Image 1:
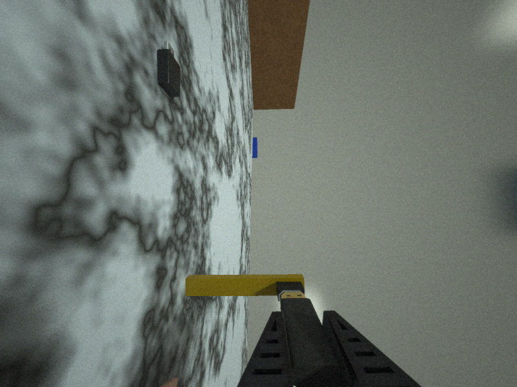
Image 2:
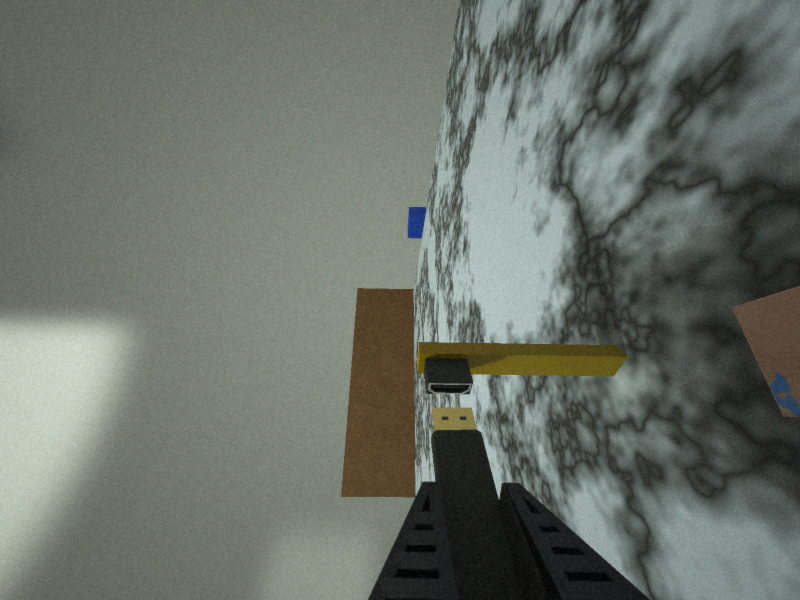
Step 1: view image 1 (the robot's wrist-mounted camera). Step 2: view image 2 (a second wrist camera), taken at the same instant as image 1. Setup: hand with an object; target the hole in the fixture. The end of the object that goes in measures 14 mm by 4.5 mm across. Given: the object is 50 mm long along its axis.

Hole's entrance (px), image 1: (291, 295)
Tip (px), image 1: (293, 295)
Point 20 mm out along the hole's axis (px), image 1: (297, 315)
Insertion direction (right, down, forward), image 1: [0.02, 0.05, 1.00]
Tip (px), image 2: (451, 410)
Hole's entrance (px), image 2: (449, 388)
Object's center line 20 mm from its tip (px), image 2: (462, 470)
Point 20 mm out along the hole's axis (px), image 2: (458, 442)
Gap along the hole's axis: 6.9 mm
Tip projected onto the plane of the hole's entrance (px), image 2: (448, 394)
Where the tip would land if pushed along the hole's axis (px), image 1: (291, 290)

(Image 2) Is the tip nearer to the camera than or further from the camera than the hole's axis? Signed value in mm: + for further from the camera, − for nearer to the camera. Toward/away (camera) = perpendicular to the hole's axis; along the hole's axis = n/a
3.4

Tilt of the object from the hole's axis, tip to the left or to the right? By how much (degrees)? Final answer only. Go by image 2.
Left, 1 degree

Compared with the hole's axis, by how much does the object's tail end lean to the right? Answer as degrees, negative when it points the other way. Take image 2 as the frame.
1

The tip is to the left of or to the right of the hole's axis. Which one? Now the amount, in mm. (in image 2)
Left, 0.7 mm

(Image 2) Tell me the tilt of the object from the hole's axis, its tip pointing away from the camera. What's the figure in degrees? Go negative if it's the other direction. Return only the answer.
0
